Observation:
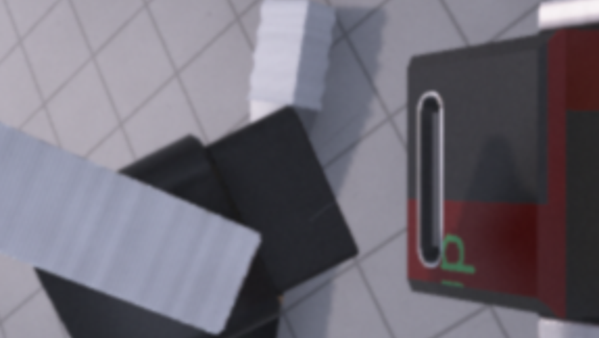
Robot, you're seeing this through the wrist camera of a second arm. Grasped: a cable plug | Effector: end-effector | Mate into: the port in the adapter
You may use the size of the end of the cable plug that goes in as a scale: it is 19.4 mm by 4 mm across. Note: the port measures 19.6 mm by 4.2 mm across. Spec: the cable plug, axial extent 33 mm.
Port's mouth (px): (430, 179)
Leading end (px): (324, 180)
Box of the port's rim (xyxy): [420, 94, 440, 265]
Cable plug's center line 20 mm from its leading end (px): (165, 260)
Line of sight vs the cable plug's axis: 82 degrees
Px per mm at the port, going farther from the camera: 4.9
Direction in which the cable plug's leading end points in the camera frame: [0.89, -0.45, 0.00]
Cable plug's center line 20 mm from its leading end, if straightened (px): (157, 180)
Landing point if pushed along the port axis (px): (430, 180)
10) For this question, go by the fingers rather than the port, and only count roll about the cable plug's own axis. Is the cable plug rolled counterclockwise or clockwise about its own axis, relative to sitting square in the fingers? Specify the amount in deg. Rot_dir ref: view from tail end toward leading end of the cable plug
4 degrees counterclockwise
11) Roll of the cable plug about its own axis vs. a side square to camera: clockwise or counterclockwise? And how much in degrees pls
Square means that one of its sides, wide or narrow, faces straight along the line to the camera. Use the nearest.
20 degrees clockwise
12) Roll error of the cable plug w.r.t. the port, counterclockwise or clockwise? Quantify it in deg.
11 degrees clockwise
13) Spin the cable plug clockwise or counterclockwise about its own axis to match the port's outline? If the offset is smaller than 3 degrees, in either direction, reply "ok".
Counterclockwise
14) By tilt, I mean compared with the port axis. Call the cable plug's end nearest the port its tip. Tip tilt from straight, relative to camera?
19° toward the camera.
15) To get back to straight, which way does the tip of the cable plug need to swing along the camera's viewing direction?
Away from the camera
